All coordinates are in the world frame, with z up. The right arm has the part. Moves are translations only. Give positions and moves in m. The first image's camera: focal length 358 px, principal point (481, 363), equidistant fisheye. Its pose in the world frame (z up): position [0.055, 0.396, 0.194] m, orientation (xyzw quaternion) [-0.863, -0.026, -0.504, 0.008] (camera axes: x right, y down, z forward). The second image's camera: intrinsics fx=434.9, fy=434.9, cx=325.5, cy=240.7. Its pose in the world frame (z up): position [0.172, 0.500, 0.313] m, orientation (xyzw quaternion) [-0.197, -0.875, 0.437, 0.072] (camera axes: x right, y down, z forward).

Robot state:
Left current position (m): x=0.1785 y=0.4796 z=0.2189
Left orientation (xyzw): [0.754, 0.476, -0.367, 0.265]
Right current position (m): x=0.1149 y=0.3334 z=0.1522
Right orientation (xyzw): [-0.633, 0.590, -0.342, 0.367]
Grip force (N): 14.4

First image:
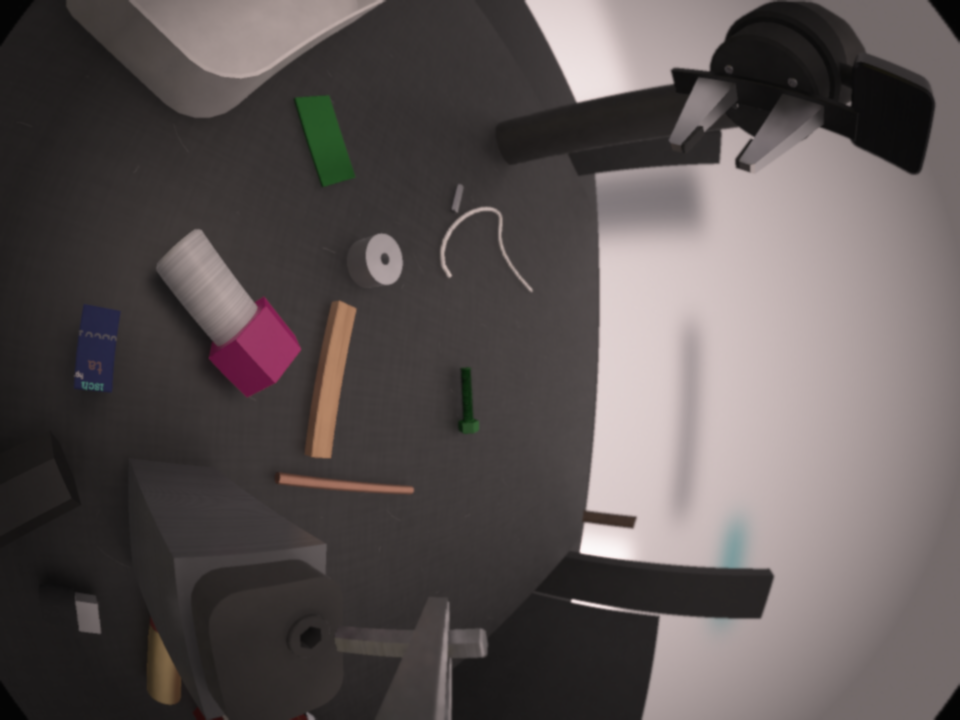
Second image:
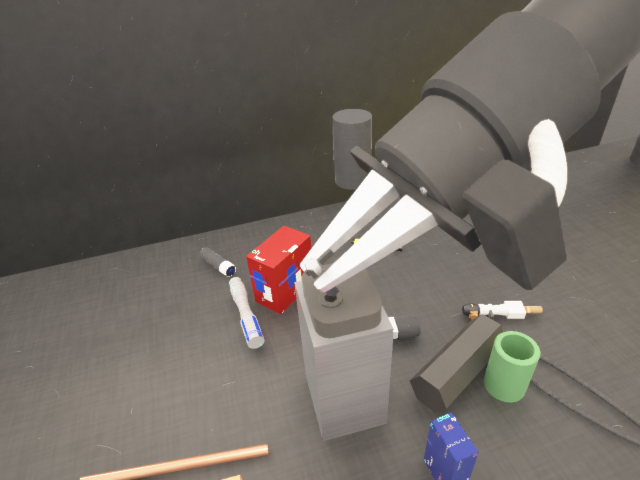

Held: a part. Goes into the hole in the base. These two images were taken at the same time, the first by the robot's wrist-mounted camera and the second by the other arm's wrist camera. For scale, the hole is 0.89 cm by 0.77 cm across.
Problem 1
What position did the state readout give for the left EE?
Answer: x=0.1785 y=0.4796 z=0.2189

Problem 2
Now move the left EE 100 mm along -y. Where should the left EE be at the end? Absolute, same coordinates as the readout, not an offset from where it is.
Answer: x=0.1785 y=0.3796 z=0.2189
